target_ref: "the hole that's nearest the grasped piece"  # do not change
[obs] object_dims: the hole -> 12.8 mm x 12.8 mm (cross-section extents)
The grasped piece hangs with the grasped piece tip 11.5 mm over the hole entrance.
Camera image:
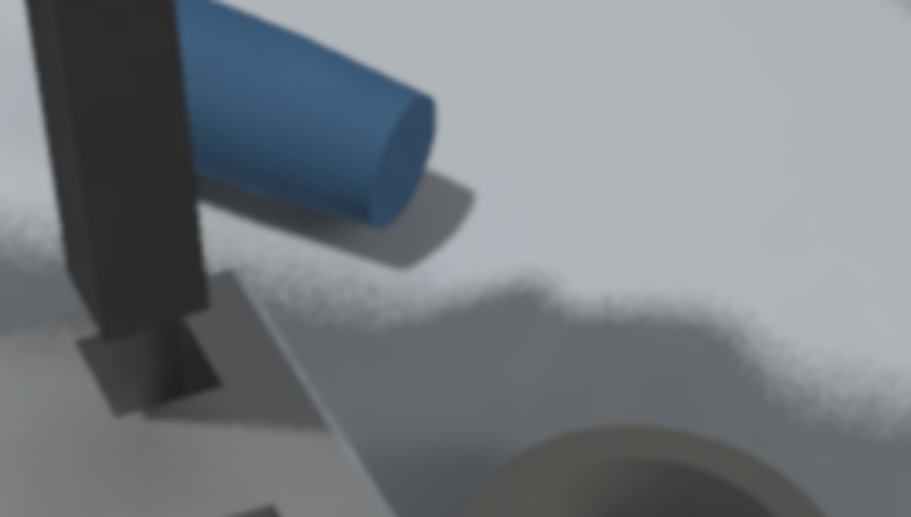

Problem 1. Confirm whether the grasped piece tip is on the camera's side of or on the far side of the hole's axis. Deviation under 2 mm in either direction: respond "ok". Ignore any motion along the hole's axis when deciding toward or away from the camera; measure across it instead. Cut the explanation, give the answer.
ok

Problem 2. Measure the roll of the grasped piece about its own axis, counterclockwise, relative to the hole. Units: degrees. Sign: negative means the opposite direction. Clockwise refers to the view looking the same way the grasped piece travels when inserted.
-1

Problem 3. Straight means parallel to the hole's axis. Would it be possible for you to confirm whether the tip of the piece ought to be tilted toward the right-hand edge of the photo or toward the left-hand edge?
It ought to be tilted toward the left-hand edge.

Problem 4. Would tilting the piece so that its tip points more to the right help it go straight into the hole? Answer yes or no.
no

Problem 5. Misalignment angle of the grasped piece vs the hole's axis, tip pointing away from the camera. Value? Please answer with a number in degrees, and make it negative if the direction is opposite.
0

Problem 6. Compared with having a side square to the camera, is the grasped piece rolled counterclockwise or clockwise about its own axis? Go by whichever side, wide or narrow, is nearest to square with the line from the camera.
Counterclockwise

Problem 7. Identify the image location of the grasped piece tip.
[137, 290]

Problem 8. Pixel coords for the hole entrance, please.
[148, 363]

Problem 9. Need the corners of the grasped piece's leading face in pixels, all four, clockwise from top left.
[66, 273], [169, 239], [210, 308], [105, 344]

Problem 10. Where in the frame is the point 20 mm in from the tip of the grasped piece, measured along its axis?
[118, 152]

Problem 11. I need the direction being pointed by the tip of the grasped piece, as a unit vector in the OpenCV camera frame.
[0.15, 0.77, 0.63]

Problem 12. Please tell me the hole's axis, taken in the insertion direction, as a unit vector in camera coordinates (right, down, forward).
[0.07, 0.77, 0.64]

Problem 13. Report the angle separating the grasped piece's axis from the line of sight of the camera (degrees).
46

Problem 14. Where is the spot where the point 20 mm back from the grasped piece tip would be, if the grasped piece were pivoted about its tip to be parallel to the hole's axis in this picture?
[134, 152]

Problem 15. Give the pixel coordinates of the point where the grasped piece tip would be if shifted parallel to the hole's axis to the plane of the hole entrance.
[139, 365]
